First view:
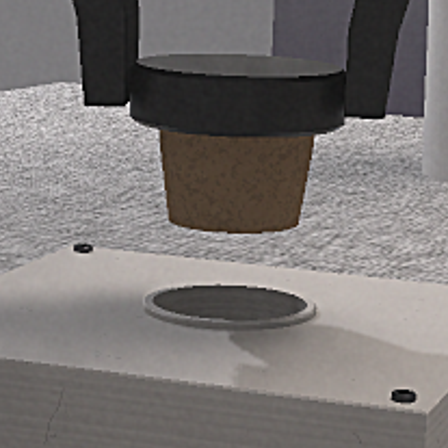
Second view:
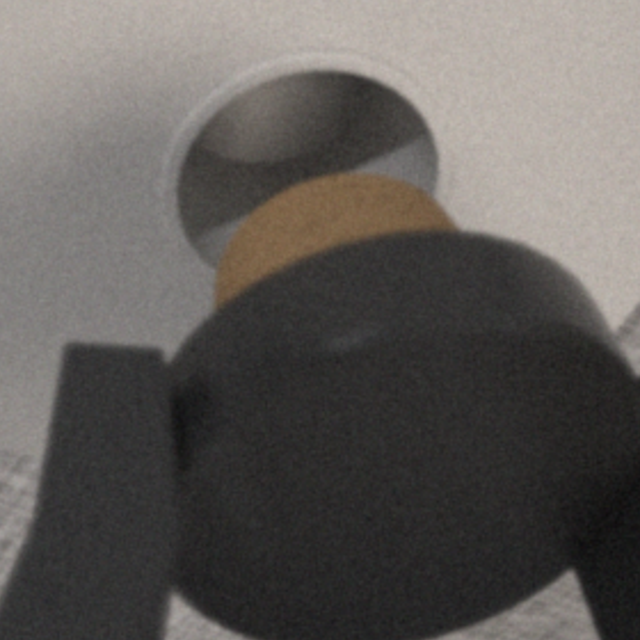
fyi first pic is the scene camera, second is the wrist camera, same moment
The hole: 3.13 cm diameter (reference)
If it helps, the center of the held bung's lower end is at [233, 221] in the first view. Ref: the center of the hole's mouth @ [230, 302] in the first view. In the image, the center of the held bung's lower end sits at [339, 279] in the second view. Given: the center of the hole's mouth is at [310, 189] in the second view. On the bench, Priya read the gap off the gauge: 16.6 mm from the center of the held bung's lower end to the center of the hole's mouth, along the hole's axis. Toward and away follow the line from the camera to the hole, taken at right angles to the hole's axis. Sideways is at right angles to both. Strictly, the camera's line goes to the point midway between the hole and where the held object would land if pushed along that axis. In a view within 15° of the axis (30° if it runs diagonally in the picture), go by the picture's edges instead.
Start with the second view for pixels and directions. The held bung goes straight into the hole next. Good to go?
Yes. It's lined up and straight, so slide it straight in.
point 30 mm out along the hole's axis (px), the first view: [236, 155]
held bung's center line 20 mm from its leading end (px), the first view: [237, 122]
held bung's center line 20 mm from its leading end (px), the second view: [382, 418]
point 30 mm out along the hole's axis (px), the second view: [367, 367]
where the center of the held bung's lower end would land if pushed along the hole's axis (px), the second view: [310, 190]
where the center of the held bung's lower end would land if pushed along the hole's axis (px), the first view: [230, 302]
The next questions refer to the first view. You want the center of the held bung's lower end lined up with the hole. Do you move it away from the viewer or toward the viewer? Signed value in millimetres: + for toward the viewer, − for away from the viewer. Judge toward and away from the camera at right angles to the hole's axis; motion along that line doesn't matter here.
-0.1
